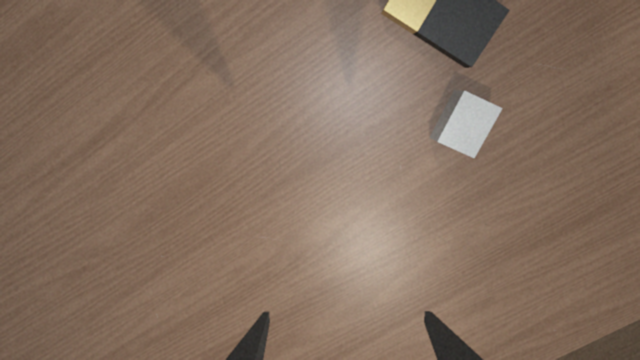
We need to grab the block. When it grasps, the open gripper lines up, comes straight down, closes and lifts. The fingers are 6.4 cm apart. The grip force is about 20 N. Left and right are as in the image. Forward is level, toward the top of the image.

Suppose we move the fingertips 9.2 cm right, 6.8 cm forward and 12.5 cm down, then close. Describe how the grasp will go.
It's held firmly, and lifts cleanly.

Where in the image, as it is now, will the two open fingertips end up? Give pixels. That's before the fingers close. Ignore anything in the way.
(421, 121) and (511, 120)

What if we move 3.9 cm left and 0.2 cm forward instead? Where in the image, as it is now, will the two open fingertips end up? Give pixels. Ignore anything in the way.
(175, 313) and (329, 312)

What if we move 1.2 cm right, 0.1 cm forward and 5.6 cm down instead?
(305, 250) and (417, 250)

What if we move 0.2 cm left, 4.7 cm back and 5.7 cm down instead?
(282, 322) and (387, 322)

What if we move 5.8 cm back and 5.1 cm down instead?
(285, 344) and (392, 344)

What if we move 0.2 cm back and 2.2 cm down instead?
(275, 291) and (410, 291)

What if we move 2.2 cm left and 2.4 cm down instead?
(231, 284) and (364, 283)

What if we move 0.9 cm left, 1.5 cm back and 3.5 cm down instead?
(263, 297) and (385, 297)

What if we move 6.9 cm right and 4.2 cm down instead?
(411, 265) and (531, 265)
